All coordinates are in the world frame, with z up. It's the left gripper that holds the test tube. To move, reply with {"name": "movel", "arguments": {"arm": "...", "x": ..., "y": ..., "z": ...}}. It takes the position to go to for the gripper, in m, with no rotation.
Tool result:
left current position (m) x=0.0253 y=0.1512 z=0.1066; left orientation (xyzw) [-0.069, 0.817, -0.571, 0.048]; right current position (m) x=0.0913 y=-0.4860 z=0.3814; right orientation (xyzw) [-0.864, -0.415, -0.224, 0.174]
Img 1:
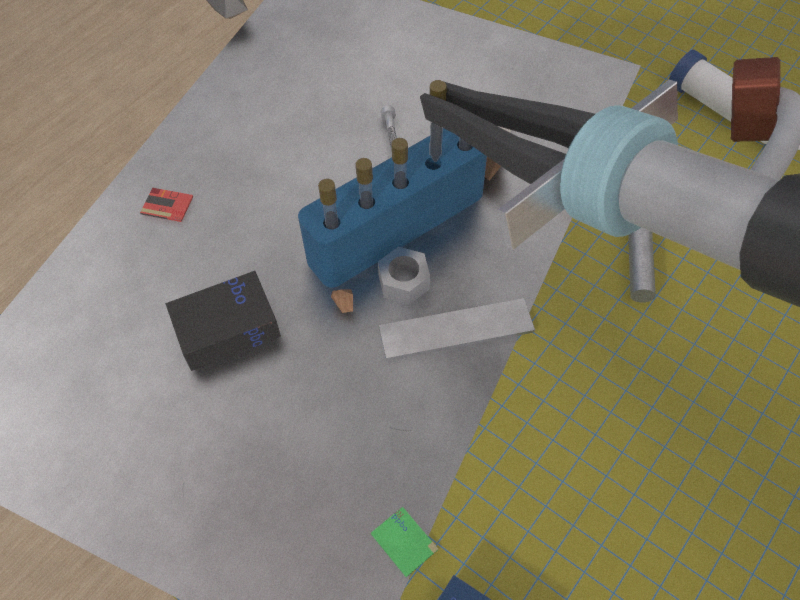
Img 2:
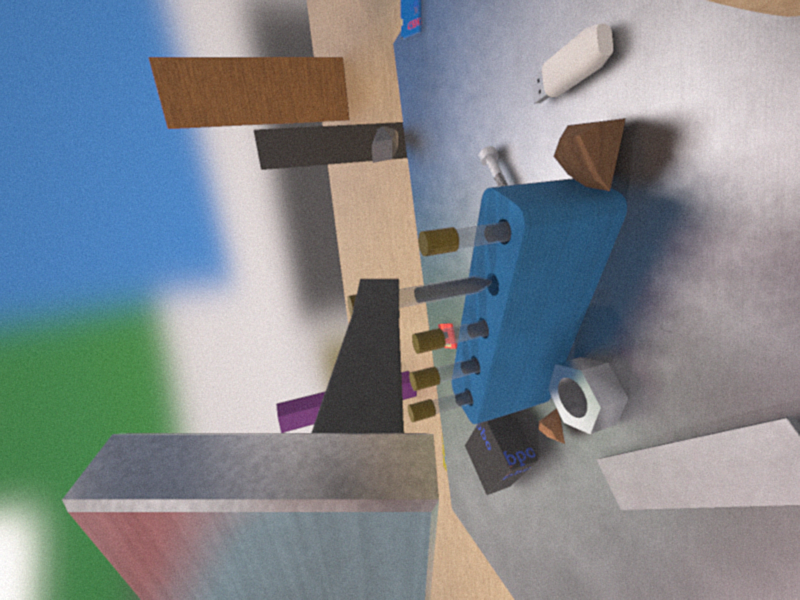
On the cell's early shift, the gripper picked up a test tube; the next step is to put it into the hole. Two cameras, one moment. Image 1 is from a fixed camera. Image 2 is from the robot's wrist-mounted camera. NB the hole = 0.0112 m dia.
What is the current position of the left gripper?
x=0.0253 y=0.1512 z=0.1066

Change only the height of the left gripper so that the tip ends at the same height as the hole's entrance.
{"name": "movel", "arguments": {"arm": "left", "x": 0.0253, "y": 0.1512, "z": 0.1055}}
